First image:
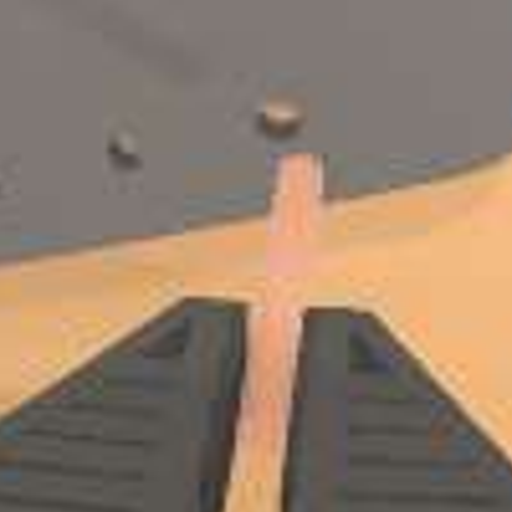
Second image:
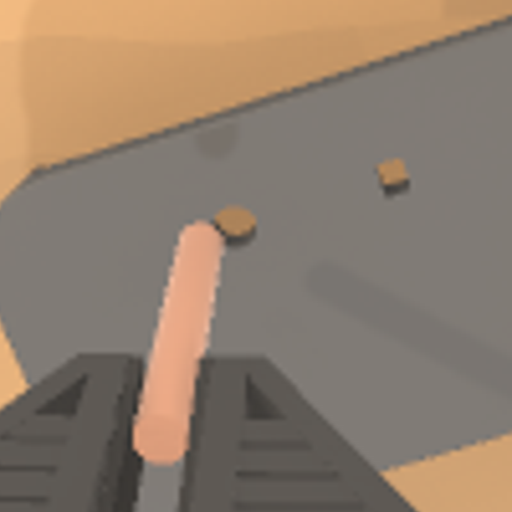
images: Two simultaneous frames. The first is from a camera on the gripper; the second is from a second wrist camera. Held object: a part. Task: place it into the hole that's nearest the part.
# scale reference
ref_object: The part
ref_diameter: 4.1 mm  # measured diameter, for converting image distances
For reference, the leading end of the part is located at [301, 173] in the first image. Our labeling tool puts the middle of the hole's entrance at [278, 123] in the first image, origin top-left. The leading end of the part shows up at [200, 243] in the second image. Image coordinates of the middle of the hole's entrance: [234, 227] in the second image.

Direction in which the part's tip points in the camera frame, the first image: [0.07, -0.40, 0.91]
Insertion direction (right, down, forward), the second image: [0.08, -0.21, 0.97]
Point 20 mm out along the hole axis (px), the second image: [221, 316]
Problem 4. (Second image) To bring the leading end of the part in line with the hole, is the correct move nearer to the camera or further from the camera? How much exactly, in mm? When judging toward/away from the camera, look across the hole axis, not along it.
Further, 0.6 mm
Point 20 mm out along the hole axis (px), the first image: [255, 251]
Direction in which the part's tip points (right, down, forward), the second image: [0.08, -0.24, 0.97]
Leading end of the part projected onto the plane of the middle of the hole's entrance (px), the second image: [206, 217]
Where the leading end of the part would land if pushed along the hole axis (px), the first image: [306, 134]
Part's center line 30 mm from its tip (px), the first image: [270, 394]
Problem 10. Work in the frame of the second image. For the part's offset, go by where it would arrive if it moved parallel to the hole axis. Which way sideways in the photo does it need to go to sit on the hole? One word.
right
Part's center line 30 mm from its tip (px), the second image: [167, 409]
